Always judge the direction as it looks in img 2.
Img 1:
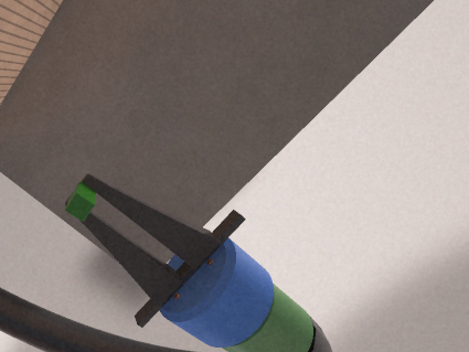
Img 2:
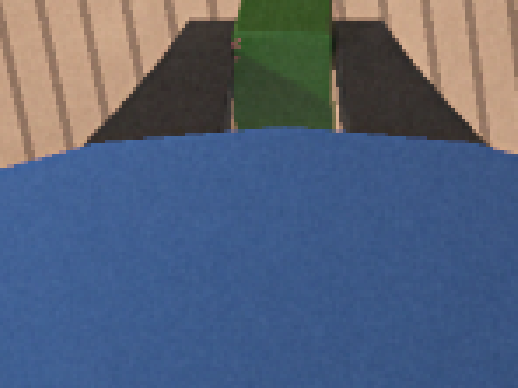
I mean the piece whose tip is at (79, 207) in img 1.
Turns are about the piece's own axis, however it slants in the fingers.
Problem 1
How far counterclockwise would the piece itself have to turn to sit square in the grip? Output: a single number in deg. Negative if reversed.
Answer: 4

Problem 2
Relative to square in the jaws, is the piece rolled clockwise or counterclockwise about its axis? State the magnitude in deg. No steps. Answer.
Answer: 4° clockwise
